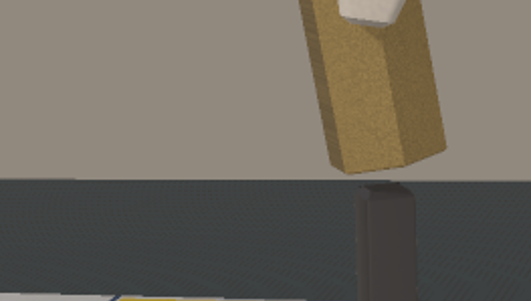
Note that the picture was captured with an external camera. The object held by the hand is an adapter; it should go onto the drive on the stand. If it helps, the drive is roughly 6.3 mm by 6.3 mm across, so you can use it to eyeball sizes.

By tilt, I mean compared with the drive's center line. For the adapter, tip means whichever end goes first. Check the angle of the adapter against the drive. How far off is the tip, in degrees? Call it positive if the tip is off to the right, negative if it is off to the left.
+9°
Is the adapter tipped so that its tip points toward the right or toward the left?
Its tip points toward the right.
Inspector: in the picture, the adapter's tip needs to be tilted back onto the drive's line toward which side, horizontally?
Left
